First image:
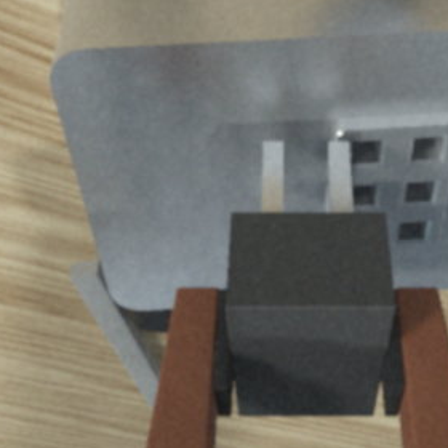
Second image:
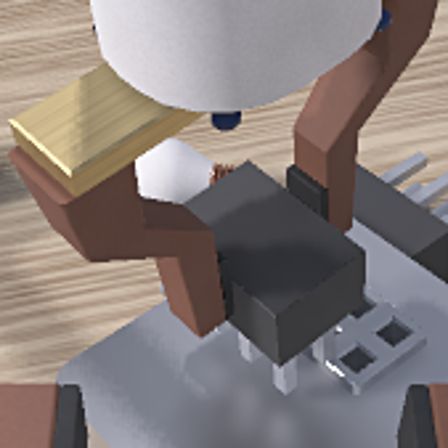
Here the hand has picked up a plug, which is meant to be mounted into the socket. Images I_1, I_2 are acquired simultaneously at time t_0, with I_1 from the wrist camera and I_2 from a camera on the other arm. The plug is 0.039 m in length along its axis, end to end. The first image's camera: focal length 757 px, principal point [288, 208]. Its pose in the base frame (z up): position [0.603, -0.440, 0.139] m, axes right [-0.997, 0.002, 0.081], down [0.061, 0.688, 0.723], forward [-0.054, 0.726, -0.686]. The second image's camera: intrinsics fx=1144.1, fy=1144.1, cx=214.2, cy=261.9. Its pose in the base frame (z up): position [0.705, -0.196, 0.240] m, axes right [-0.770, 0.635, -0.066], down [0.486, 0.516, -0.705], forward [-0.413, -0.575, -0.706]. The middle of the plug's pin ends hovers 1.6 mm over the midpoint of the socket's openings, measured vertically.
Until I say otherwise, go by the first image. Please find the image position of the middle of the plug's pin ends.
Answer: [304, 191]
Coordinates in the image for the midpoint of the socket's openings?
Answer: [391, 196]
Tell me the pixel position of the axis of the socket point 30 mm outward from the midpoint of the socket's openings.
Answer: [420, 316]
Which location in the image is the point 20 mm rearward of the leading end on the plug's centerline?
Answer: [306, 274]
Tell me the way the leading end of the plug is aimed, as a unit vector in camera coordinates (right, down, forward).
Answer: [0.00, -0.77, 0.64]
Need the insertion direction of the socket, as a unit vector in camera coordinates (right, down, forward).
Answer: [-0.08, -0.72, 0.69]
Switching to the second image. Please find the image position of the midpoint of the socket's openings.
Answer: [339, 316]
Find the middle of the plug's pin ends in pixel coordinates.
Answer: [270, 340]
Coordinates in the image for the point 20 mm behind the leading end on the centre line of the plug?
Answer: [266, 288]
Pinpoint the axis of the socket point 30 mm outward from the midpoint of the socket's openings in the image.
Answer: [341, 226]
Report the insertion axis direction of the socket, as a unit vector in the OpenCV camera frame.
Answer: [0.07, 0.71, 0.71]
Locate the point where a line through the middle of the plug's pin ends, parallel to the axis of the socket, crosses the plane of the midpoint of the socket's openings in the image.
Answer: [271, 344]
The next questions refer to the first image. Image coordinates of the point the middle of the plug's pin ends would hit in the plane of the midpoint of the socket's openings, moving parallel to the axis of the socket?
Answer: [303, 185]
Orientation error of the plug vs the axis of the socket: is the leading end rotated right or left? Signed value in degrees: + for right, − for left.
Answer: 5
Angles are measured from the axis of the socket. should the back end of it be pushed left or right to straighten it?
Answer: right
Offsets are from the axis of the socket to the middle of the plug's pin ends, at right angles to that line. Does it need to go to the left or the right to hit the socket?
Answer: right
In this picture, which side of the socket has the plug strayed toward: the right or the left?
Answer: It has strayed toward the left.
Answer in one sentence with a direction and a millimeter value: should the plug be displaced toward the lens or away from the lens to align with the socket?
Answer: It should be displaced 8.0 mm away from the lens.
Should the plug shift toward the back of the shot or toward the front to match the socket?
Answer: Toward the back
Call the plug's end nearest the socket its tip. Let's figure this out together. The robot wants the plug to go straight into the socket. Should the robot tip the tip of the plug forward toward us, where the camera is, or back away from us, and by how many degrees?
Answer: Back away from us, 3 degrees.
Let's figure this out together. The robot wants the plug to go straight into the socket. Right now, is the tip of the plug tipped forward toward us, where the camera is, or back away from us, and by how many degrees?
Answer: Forward toward us, 3 degrees.
